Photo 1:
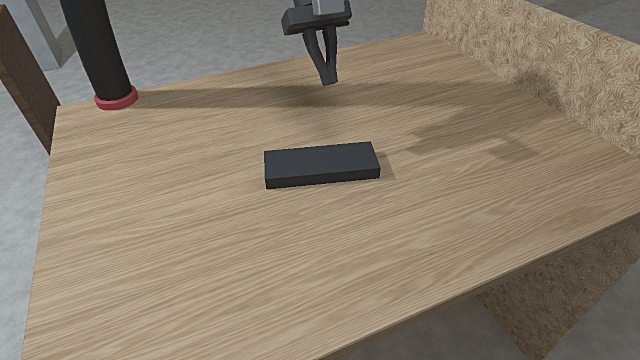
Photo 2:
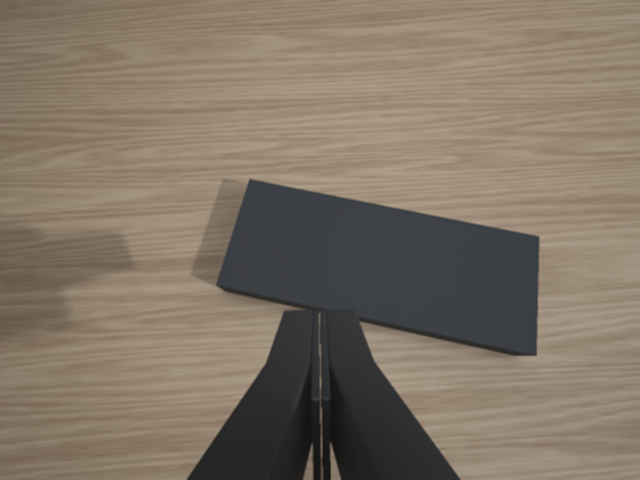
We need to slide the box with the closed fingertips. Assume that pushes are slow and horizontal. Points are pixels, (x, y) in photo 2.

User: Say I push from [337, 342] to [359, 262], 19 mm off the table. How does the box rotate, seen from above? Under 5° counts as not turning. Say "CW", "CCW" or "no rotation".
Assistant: CW

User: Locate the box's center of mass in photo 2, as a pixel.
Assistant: [378, 264]
